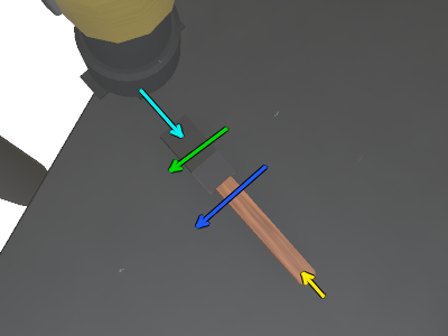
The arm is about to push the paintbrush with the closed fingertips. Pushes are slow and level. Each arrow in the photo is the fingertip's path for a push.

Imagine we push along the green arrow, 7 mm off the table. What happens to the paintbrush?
It slides, and turns counterclockwise by about 25° (seen from above).
